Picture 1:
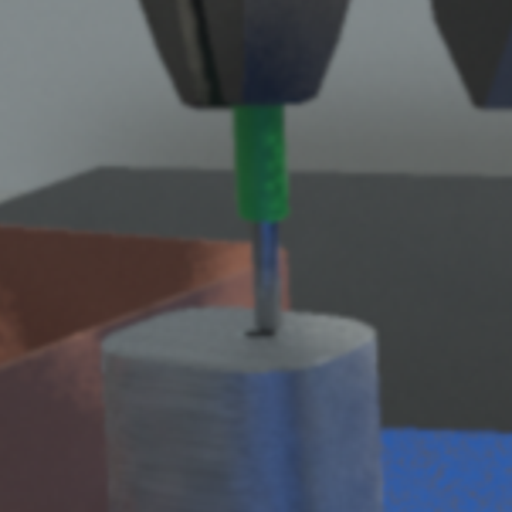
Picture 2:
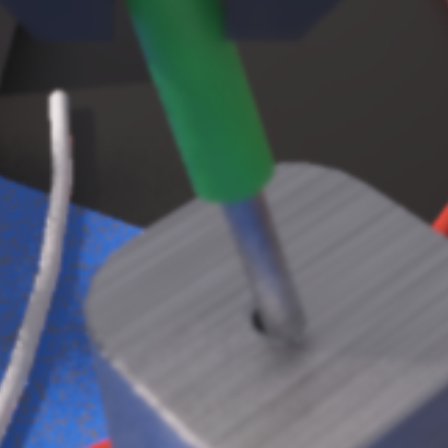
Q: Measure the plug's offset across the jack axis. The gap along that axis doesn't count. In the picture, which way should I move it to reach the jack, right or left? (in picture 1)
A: left
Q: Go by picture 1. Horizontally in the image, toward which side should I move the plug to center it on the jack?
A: The left.
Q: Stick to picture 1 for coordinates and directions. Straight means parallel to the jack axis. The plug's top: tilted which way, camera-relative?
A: Toward the camera.
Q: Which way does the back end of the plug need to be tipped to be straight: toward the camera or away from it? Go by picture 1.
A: The back end needs to be tipped away from the camera.
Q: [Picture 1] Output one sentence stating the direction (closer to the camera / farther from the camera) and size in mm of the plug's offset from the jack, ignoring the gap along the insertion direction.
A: The plug is 2 mm farther from the camera.
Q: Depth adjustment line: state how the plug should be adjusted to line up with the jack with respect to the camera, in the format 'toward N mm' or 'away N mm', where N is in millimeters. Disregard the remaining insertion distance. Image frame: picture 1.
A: toward 2 mm
